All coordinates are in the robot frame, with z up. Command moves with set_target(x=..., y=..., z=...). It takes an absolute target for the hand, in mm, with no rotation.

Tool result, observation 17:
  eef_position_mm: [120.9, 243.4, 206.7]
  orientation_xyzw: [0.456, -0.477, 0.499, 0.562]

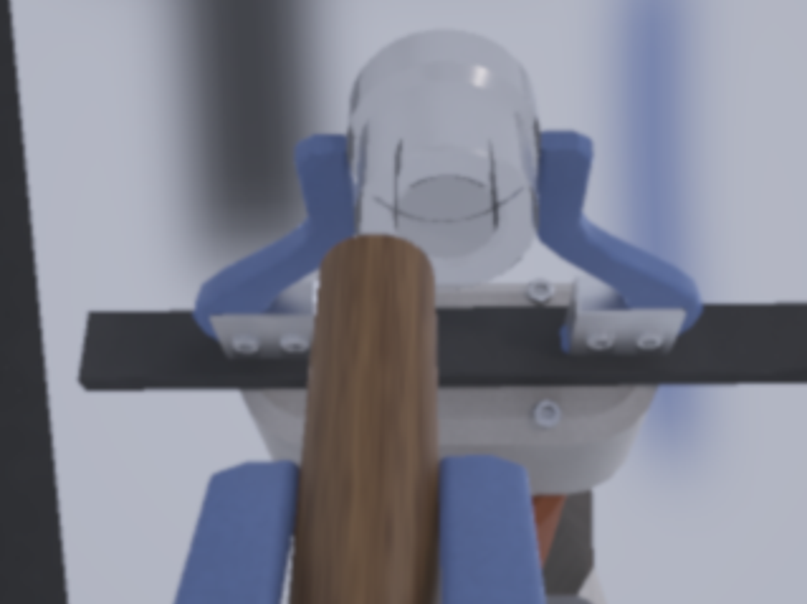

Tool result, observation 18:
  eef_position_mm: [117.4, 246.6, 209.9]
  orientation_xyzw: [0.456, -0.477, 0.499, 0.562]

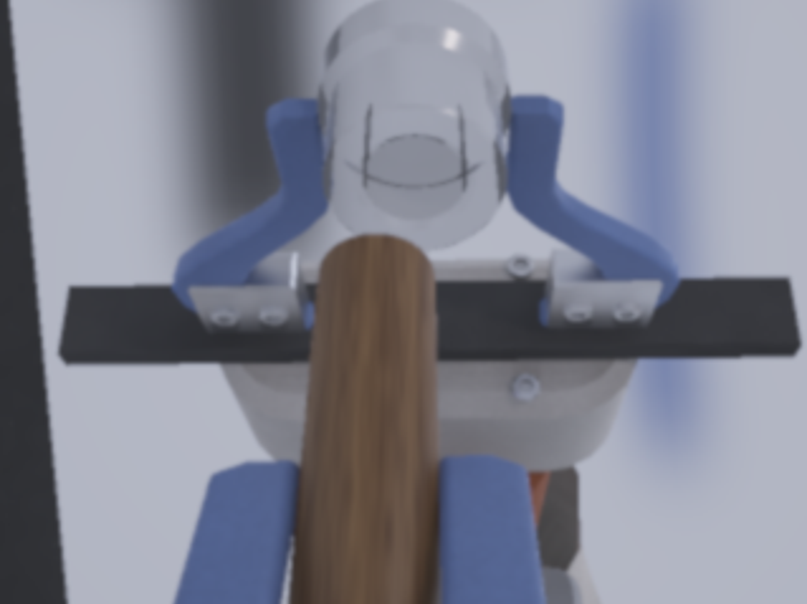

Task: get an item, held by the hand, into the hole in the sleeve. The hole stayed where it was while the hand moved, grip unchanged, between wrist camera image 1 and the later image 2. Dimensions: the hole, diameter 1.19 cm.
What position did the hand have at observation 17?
[120.9, 243.4, 206.7]
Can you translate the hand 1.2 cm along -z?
set_target(x=117.4, y=246.6, z=197.9)
